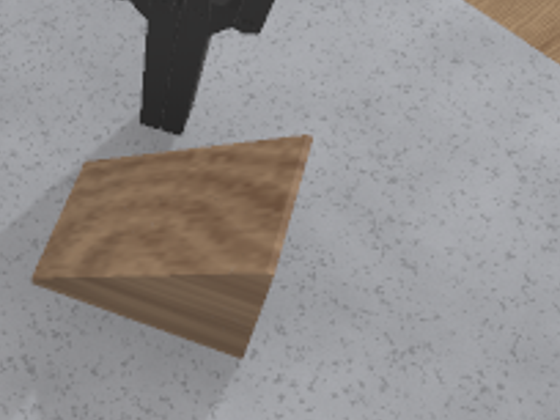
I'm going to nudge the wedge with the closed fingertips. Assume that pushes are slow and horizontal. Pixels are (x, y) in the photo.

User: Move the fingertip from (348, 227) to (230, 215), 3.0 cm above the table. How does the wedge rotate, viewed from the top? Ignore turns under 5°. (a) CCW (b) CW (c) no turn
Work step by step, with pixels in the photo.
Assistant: In the photo, it goes mostly left.
The center of mass is at (194, 237). Projected to the push's height, it's at (200, 212).
The push's line passes through the center of mass.
Pushing left, through the center of mass, slides it with almost no turn.
Answer: c
